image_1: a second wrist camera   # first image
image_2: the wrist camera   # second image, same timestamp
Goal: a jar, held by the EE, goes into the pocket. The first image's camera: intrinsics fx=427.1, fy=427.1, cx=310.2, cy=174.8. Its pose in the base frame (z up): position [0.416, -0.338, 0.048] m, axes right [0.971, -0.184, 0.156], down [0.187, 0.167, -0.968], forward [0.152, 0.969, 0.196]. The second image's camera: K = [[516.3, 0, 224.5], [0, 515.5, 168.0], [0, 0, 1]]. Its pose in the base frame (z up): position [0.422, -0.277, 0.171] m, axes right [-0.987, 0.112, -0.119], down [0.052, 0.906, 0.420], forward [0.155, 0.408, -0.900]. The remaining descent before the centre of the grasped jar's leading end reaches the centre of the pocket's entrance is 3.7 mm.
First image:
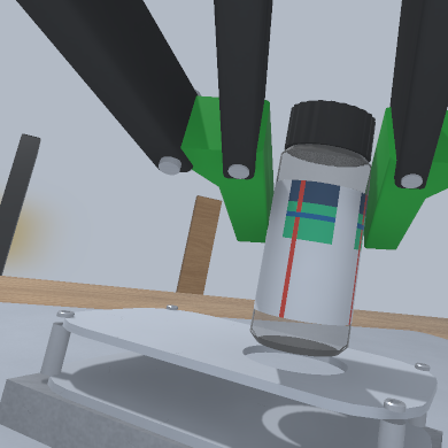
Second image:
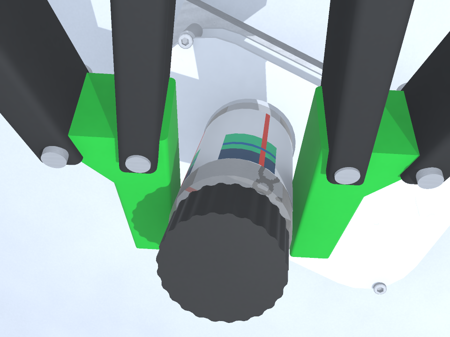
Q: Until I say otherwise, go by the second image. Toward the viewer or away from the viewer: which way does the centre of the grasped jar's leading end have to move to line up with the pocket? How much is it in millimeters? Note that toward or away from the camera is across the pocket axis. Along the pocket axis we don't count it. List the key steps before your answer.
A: The second image: leading end at (248, 142), pocket at (248, 143)
The first image: leading end at (297, 345), pocket at (295, 358)
Let g be the gap along the axis, d the offset away from the second image's camera, and s the offset to the right in the second image
s ≈ -0.2 mm
In the second image it looks -0.1 mm out along the axis: 0.38 g + 0.92 d = -0.1
In the first image it looks 3.3 mm out along the axis: 0.98 g + 0.2 d + 0.02 s = 3.3
Solving: g = 3.7 mm, d = -1.6 mm
So: Away, 1.6 mm
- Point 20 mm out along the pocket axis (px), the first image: (307, 282)
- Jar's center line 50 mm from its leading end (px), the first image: (325, 164)
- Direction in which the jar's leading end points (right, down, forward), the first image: [-0.16, 0.97, -0.20]
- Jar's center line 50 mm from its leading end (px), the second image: (229, 229)
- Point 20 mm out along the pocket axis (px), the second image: (243, 170)
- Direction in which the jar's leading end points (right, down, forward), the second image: [0.12, -0.42, 0.90]
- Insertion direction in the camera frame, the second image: [0.12, -0.42, 0.90]
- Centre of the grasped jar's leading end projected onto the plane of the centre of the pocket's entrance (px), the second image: (249, 138)
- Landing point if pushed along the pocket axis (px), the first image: (295, 359)

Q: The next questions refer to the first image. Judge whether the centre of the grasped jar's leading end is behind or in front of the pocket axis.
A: In front
